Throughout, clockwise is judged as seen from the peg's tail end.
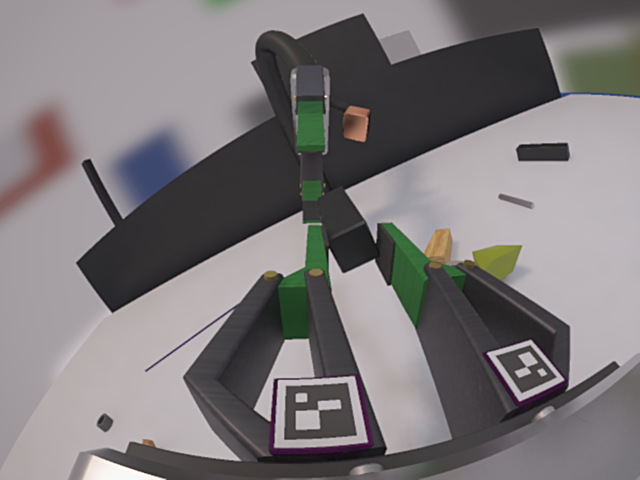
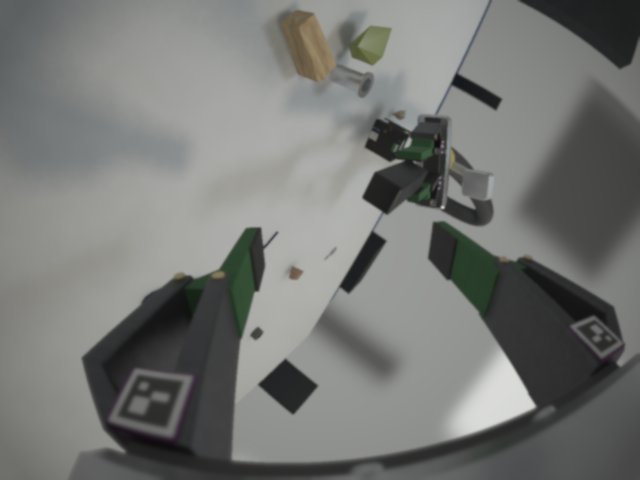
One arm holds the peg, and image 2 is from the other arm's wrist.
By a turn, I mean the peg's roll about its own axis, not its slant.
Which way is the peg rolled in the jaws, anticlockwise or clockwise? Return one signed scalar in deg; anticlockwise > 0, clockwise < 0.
25.4

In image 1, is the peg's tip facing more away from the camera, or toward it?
Away
